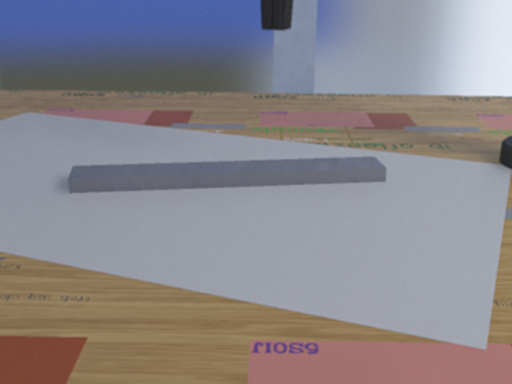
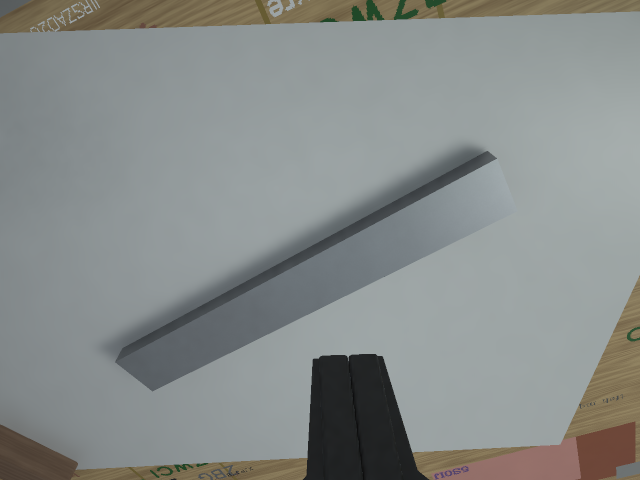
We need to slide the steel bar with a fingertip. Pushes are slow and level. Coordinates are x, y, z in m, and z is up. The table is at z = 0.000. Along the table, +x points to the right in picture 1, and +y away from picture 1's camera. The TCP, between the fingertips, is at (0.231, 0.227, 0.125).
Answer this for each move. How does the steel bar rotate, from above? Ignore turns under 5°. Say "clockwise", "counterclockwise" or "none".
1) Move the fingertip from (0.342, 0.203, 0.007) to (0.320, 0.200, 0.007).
none
